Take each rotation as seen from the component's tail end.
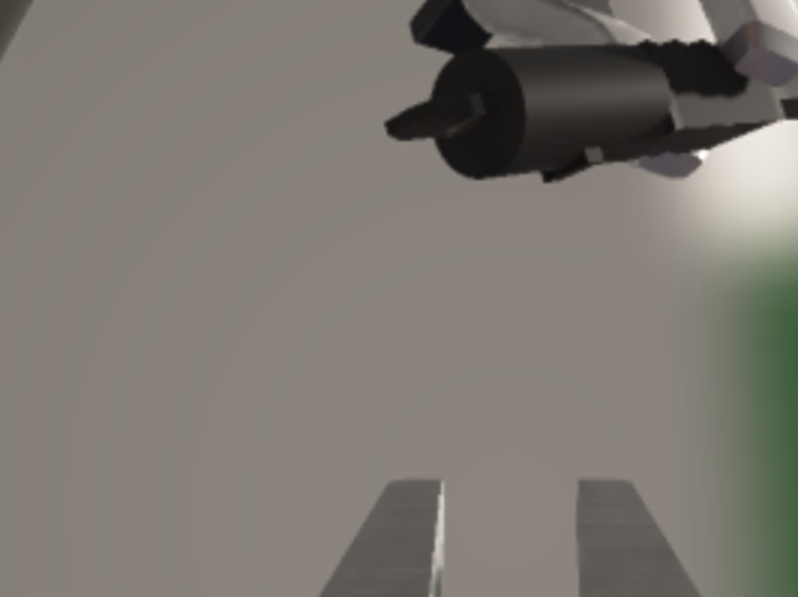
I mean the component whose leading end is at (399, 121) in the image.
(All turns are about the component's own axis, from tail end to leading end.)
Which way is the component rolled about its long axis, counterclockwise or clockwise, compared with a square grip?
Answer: counterclockwise

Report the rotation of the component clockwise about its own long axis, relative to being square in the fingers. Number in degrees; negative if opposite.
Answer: -19.6
